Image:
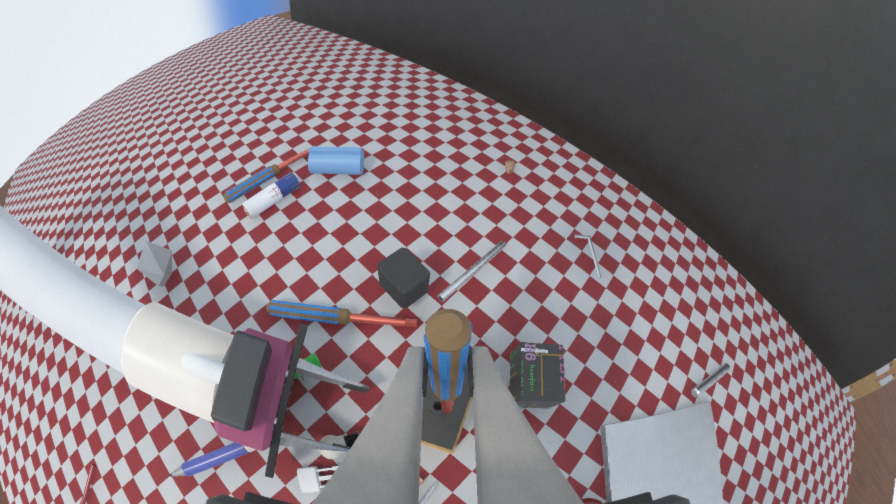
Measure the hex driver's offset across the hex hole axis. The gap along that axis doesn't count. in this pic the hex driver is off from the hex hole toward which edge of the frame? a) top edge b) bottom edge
b

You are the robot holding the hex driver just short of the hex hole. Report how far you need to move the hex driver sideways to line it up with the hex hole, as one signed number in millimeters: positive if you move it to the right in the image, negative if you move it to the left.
-6.7 mm

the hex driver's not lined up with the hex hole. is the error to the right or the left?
to the right
